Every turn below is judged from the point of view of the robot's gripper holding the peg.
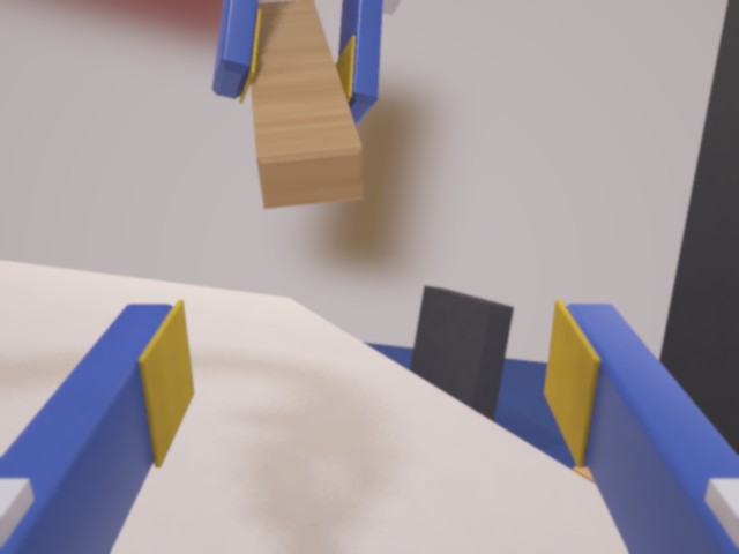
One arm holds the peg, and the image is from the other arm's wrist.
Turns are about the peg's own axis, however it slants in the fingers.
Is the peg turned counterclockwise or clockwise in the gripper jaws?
clockwise
